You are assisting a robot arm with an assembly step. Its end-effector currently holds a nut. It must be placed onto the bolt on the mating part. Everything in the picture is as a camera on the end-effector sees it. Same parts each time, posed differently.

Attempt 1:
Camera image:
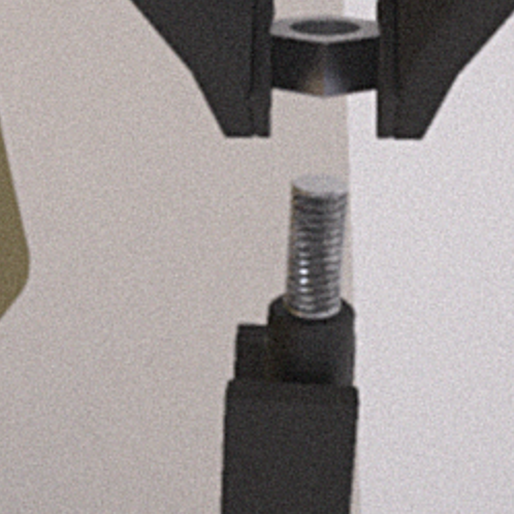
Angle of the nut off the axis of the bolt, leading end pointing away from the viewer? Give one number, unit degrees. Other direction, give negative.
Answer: 2
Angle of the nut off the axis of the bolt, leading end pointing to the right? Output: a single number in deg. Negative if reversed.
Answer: 3
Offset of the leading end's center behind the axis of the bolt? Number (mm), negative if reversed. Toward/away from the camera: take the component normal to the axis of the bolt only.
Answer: -7.0
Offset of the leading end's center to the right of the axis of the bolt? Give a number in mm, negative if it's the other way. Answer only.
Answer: -0.3

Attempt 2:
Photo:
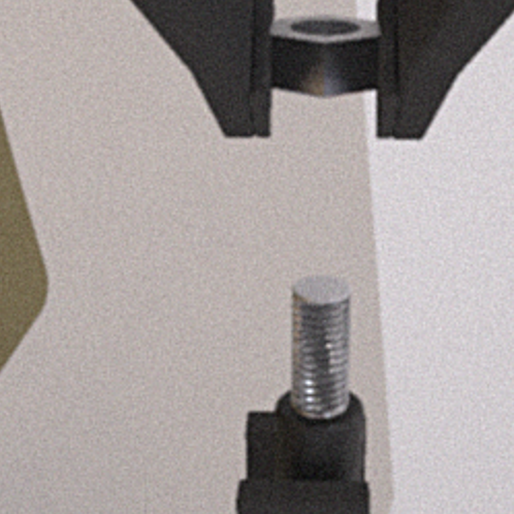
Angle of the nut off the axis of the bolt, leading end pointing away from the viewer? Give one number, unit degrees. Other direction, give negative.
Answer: 0
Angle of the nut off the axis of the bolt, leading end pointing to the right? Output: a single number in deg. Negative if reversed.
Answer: 0
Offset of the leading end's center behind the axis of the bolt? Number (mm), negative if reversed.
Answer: 0.0
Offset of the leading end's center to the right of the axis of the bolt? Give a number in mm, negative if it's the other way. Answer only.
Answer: 0.0

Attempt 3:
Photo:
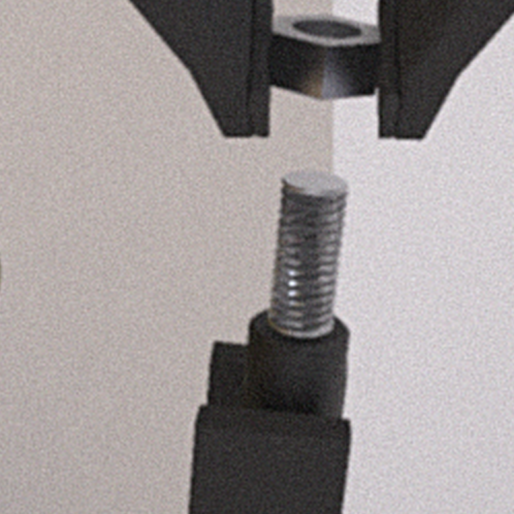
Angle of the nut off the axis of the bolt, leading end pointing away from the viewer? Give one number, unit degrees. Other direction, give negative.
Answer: 5
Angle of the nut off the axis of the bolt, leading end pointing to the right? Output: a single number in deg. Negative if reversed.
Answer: 0
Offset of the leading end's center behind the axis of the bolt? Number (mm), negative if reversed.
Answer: 11.2
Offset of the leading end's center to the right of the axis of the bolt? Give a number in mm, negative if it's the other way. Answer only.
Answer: -0.5

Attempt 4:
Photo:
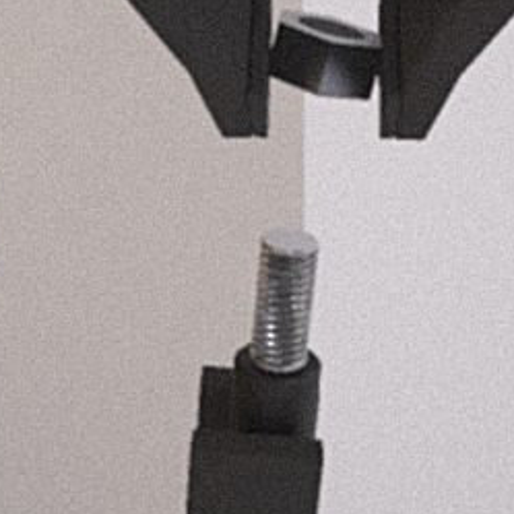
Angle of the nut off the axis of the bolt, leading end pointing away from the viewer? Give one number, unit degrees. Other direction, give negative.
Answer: -1
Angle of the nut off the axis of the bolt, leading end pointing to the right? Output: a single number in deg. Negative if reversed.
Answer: -9
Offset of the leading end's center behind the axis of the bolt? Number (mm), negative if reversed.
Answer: -3.3
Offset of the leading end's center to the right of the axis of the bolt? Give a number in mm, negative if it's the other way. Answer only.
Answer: 1.4

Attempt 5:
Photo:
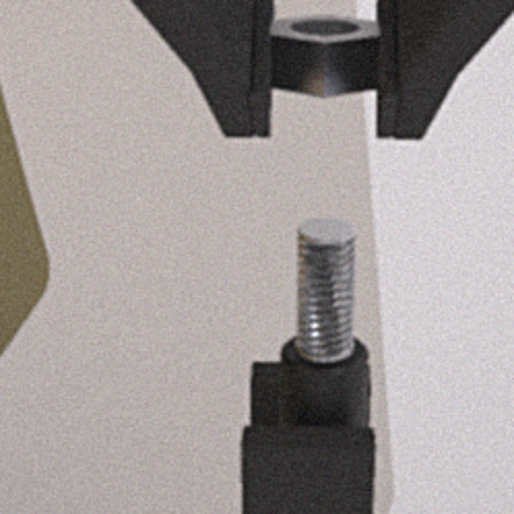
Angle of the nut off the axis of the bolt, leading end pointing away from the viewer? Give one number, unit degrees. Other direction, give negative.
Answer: 0
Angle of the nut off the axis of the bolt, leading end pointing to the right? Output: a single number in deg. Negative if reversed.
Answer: 0
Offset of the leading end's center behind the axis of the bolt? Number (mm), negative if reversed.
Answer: -3.1
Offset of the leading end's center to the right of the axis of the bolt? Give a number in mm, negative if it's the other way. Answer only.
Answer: -0.6

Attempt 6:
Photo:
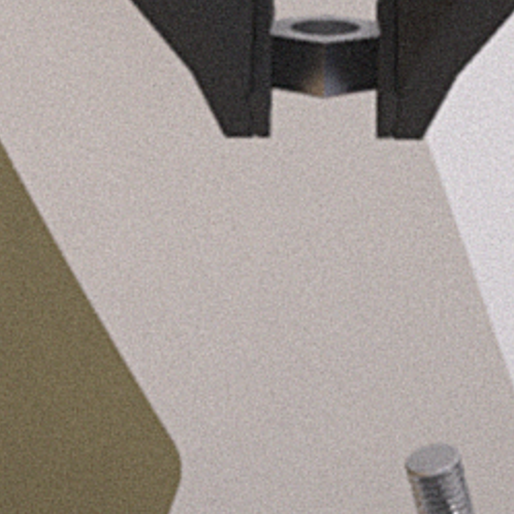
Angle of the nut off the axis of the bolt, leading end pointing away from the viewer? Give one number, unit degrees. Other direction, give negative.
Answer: 6
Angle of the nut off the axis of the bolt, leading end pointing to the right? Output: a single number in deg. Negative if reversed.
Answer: -15
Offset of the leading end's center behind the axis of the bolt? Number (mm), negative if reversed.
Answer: -1.0
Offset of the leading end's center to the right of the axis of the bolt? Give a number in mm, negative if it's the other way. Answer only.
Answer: -1.2

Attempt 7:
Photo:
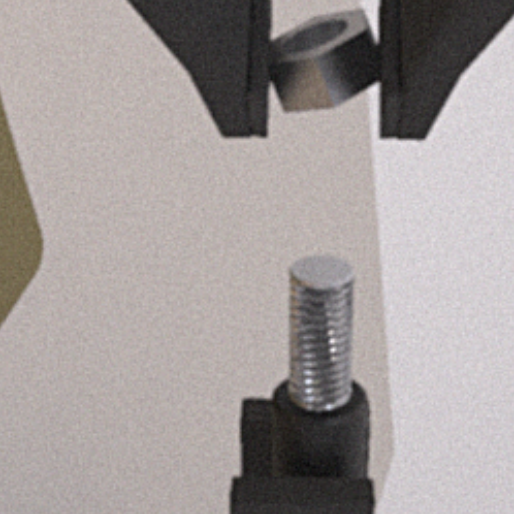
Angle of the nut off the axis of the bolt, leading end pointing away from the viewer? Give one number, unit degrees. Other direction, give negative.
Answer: 4
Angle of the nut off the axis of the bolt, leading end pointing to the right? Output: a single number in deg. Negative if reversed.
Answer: 21
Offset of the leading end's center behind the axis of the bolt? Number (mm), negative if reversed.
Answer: 11.1
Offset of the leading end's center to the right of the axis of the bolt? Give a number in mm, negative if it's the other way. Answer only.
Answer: 1.2
